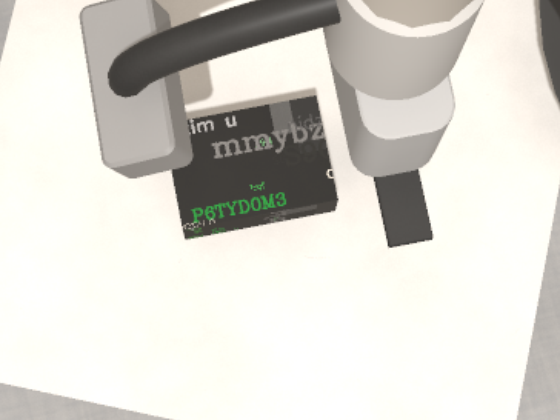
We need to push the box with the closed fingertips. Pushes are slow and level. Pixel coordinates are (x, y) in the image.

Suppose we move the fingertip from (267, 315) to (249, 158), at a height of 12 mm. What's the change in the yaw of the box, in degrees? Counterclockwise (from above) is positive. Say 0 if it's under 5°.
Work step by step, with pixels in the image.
In the image, it goes mostly up.
The center of mass is at (250, 168).
The push's line passes through the center of mass.
Pushing up, through the center of mass, slides it with almost no turn.
Answer: 0
